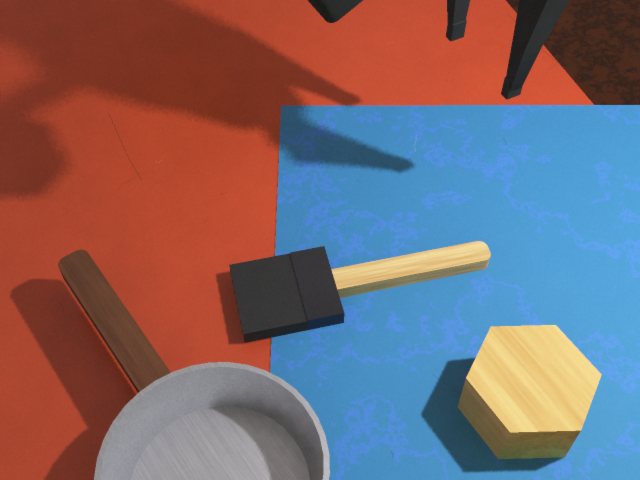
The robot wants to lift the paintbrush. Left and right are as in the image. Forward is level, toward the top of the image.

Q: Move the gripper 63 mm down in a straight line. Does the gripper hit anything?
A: No.
